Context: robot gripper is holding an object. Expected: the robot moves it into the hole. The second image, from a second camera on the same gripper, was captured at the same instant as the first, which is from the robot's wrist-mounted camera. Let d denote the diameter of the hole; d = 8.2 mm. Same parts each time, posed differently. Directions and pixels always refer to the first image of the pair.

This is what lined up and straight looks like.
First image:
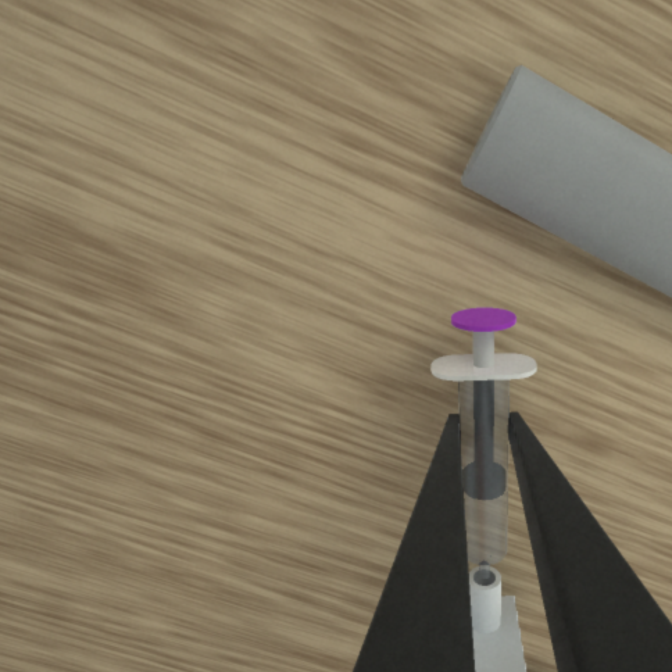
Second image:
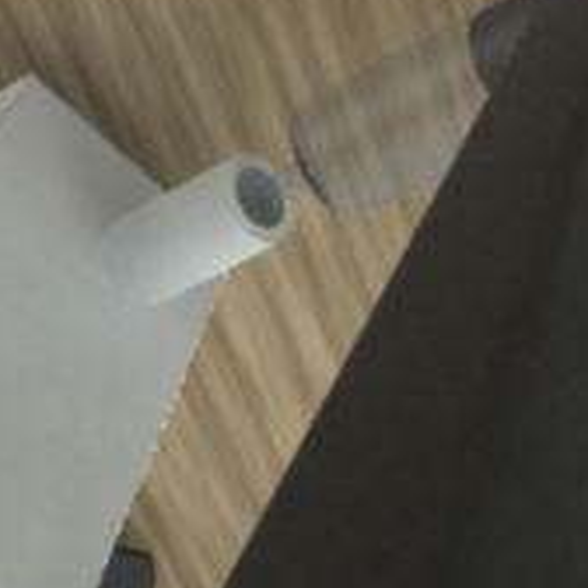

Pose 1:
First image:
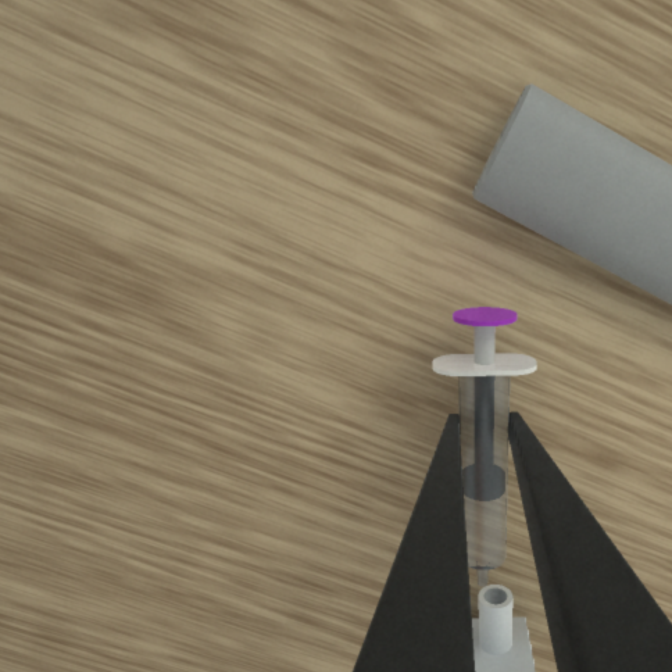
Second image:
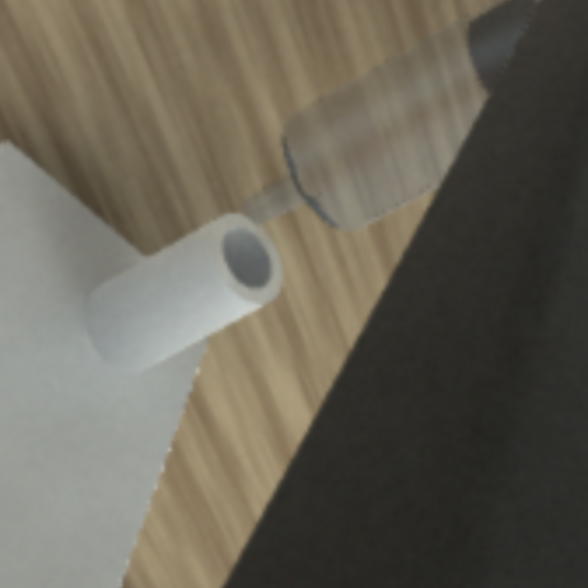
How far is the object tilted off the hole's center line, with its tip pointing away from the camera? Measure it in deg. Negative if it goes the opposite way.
-0.4
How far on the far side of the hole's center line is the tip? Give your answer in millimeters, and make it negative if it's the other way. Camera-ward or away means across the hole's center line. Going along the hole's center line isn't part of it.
1.2
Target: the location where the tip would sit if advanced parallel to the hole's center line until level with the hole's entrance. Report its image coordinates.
[482, 593]

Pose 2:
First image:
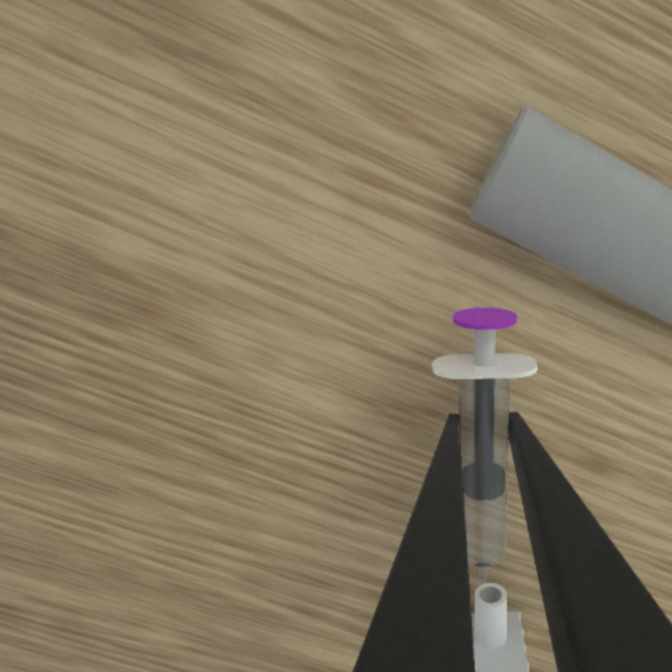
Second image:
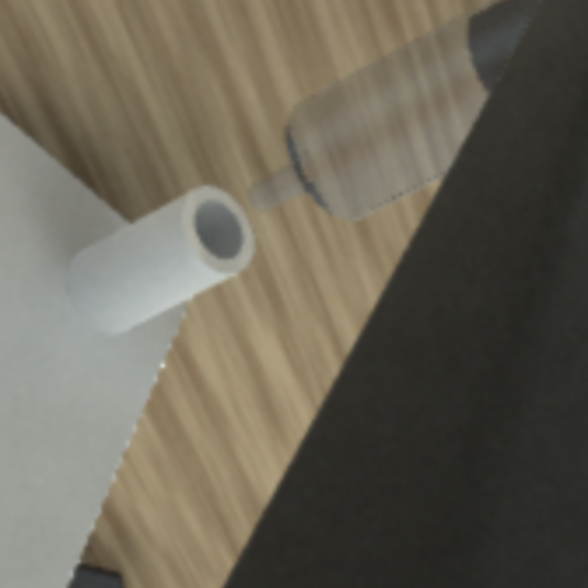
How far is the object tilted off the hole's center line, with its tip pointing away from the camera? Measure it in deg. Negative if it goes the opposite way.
-1.0
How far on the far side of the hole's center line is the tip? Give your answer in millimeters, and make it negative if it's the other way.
-3.7
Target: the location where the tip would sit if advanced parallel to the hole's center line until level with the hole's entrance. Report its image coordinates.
[482, 602]

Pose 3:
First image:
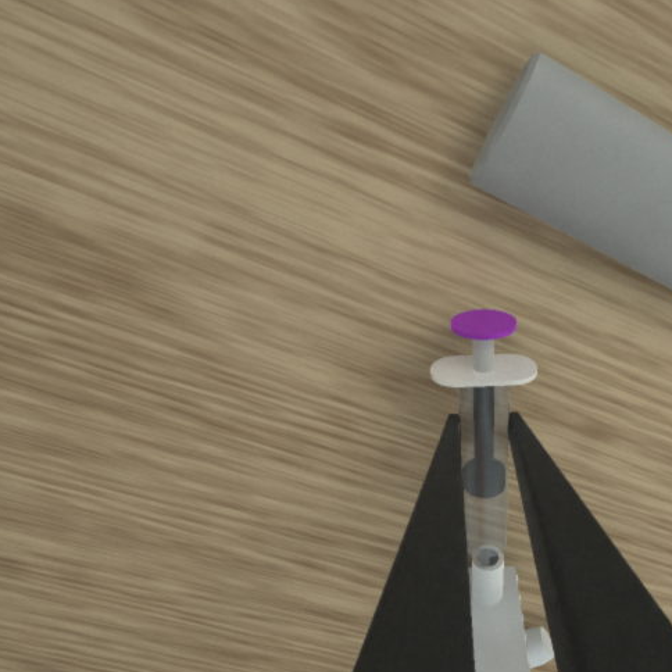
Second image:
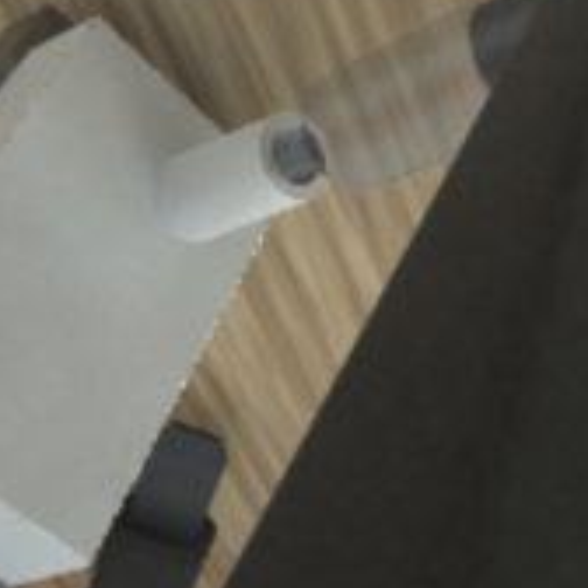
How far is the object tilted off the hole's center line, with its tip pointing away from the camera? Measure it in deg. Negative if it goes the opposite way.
-4.3
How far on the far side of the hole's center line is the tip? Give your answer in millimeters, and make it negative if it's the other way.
-3.8
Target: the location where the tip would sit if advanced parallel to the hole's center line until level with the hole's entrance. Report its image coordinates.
[484, 565]

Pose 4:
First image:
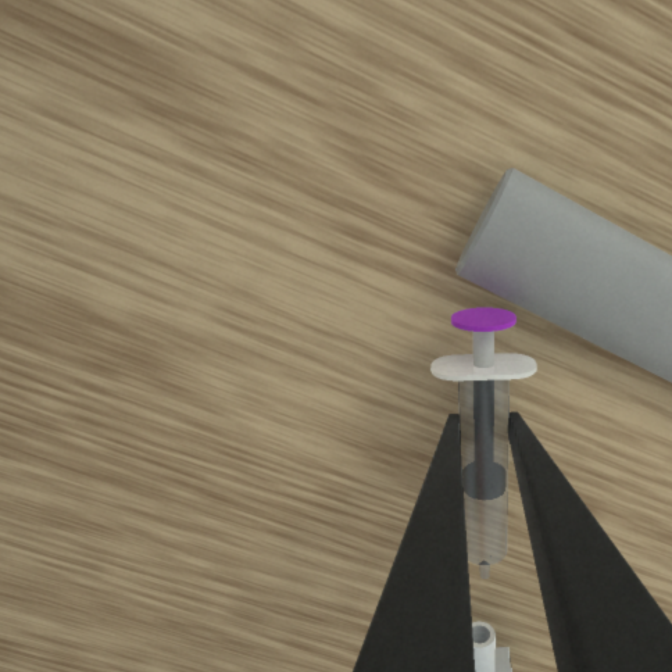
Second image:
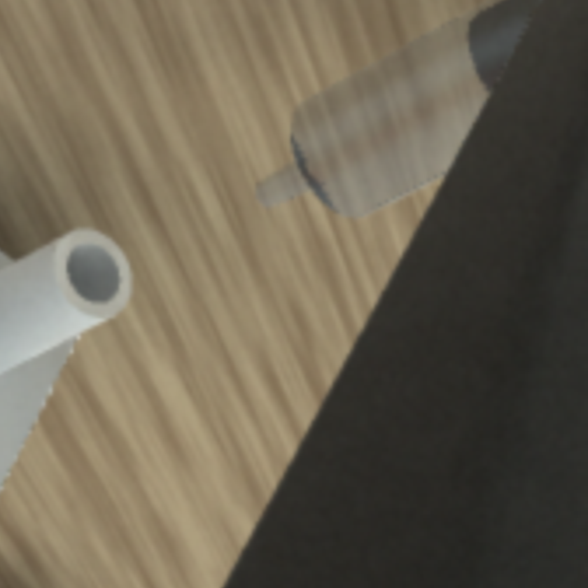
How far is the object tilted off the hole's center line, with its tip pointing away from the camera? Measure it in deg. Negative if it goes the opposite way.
0.0
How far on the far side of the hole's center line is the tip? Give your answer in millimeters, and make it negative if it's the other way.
1.2
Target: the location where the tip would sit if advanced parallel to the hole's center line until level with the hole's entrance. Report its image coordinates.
[484, 631]

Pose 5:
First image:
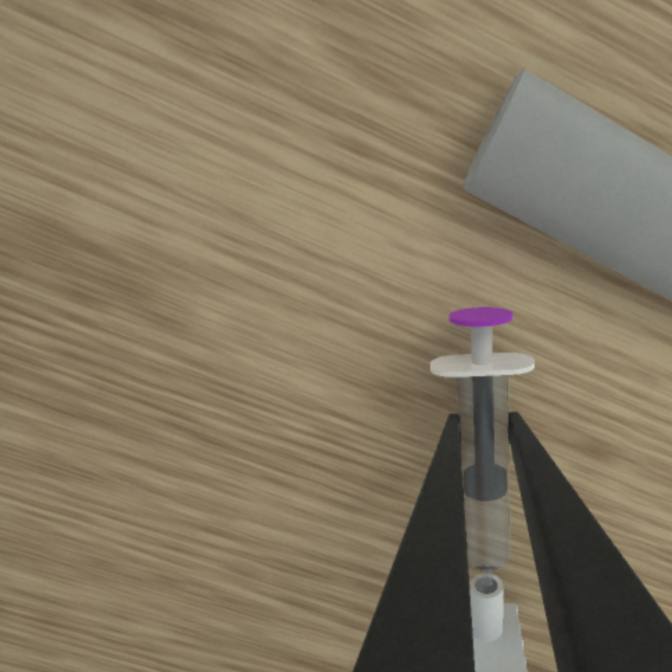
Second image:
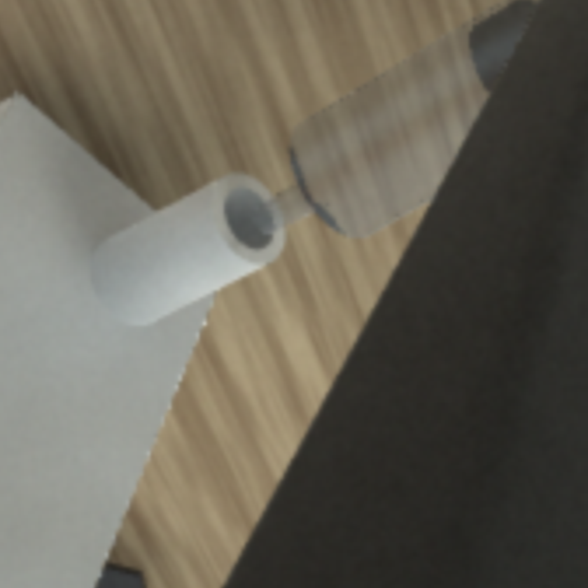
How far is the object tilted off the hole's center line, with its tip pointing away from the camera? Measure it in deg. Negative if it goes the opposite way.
-3.8
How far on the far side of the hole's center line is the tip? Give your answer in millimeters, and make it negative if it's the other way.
-1.5
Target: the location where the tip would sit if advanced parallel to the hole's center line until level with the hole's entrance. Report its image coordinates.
[487, 588]
